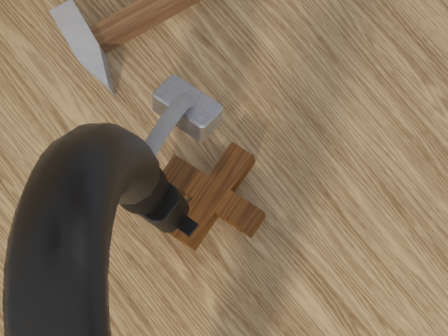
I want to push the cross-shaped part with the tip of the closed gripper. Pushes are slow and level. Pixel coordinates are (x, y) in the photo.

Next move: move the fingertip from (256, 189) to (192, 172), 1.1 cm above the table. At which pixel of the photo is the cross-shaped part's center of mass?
(213, 196)

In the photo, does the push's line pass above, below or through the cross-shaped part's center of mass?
Above it

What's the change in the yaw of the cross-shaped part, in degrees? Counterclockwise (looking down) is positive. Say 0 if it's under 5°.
45
